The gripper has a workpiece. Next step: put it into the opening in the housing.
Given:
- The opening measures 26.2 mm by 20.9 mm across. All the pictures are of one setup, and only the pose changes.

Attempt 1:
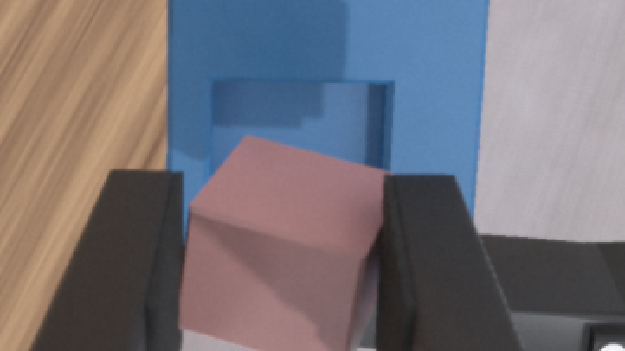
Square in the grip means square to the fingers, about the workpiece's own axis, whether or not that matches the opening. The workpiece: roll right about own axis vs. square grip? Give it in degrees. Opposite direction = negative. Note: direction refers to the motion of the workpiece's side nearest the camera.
7

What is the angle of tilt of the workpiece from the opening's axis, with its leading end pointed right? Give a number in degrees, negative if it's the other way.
17

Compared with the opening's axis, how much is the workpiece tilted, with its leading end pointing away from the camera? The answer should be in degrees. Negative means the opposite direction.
1

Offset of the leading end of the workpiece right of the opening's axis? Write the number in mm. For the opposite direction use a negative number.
2

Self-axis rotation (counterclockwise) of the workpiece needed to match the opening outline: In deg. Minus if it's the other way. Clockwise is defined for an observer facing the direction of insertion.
7

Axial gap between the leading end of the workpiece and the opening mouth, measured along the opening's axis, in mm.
18 mm

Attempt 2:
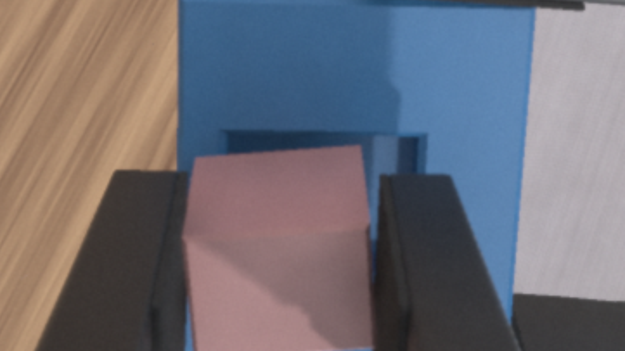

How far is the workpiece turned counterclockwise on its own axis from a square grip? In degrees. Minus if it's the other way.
6

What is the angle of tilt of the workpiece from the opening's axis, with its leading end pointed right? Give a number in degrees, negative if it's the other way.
0

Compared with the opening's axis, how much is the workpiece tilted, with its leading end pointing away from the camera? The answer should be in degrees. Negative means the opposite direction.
0

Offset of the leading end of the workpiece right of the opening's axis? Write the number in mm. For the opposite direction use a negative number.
-5

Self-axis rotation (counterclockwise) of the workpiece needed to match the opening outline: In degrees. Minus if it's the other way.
-6

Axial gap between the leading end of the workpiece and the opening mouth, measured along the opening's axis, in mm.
0 mm

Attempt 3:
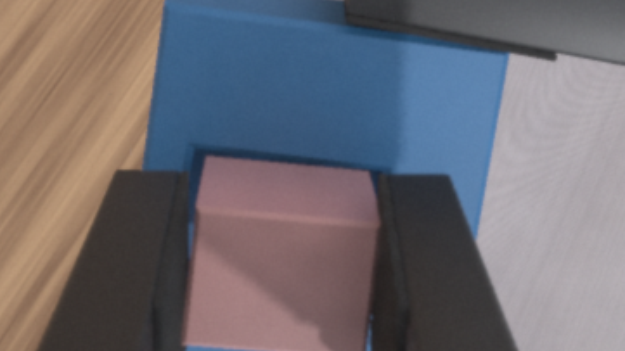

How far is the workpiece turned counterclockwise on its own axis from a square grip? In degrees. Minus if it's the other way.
-5

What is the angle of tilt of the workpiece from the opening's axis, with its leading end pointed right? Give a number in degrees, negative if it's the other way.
0

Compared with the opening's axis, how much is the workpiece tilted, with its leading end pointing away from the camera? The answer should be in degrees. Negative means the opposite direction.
5

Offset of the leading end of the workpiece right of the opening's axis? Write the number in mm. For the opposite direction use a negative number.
0

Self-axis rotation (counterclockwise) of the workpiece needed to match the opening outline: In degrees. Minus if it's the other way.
-2

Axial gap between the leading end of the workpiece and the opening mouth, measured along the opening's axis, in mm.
1 mm

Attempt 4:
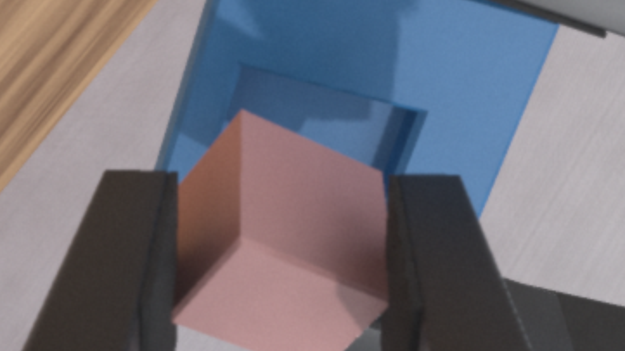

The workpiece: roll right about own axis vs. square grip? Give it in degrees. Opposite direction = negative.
32

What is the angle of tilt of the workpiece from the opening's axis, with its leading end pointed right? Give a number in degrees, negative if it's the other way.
-1

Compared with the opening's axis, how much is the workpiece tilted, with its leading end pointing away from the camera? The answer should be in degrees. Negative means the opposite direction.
-13

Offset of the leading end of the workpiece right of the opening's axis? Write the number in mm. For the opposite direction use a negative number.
-4

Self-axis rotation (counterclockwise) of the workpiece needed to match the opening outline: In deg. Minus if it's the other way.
16

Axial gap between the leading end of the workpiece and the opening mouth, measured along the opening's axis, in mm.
9 mm

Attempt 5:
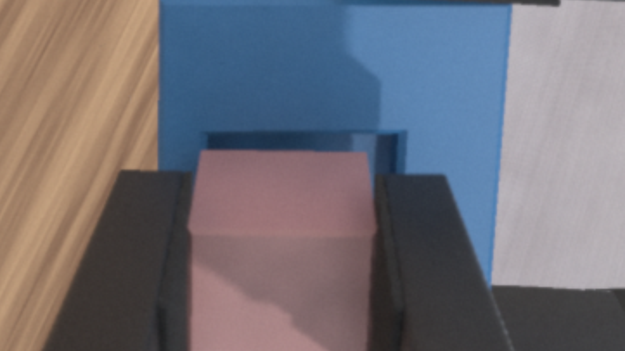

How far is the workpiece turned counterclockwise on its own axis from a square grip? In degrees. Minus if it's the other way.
0

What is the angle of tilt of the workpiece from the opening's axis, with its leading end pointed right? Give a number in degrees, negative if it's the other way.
4

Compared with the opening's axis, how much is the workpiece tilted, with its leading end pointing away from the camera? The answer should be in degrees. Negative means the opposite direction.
1

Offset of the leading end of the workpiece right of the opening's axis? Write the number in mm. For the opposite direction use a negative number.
-3

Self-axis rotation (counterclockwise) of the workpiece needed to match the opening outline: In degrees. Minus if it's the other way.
0

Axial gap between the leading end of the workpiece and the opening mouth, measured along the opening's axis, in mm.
1 mm

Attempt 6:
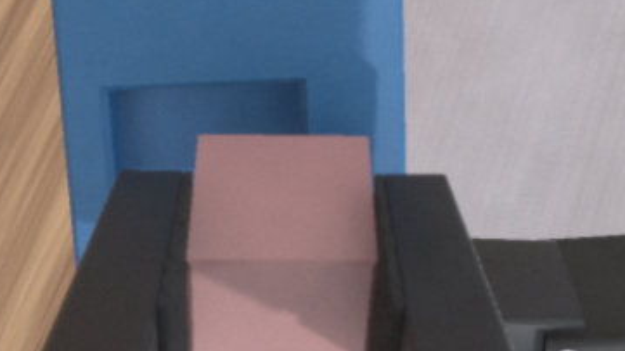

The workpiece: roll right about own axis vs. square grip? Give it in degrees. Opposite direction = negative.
0

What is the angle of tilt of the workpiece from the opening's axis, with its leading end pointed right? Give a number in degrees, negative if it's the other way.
-2

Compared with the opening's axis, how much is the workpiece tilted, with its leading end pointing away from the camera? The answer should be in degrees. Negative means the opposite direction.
-18

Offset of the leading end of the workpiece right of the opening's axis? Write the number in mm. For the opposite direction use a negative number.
10

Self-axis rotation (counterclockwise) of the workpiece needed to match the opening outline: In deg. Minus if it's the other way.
4

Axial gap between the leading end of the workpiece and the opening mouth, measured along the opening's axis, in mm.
6 mm

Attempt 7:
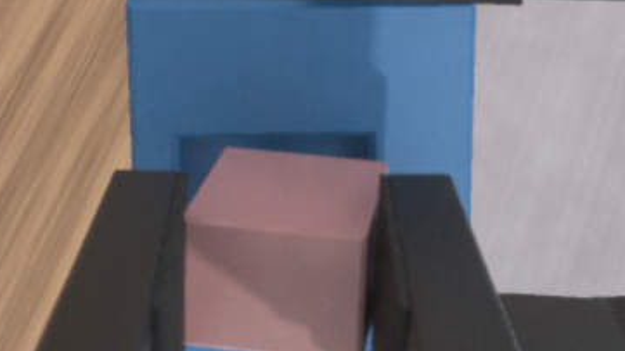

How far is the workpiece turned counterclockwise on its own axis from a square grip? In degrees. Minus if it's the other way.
0

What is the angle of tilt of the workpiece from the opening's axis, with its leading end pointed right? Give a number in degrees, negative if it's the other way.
11

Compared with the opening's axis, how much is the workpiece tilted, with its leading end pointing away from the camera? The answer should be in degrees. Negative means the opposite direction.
1

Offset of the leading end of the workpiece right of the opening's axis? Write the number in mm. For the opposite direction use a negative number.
4

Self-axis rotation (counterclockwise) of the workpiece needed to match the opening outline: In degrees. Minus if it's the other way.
2

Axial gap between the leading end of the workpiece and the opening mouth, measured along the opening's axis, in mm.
4 mm
